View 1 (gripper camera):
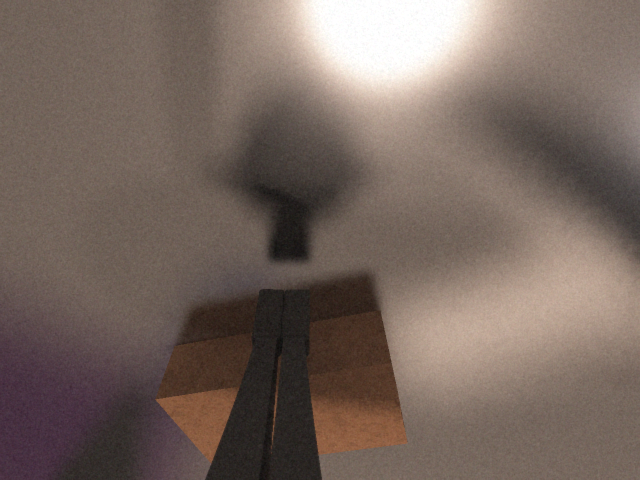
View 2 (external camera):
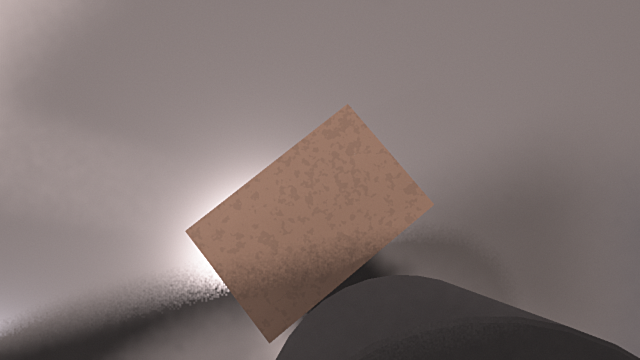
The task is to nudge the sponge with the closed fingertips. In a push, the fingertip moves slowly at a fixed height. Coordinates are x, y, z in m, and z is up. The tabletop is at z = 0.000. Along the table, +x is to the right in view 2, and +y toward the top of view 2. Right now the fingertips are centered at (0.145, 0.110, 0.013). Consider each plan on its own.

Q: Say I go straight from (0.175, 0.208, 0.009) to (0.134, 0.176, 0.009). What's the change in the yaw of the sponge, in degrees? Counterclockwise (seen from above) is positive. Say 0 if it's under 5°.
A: 0

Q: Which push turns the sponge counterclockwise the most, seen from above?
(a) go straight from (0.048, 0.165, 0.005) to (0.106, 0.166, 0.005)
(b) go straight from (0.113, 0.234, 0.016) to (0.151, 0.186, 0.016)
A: (a)
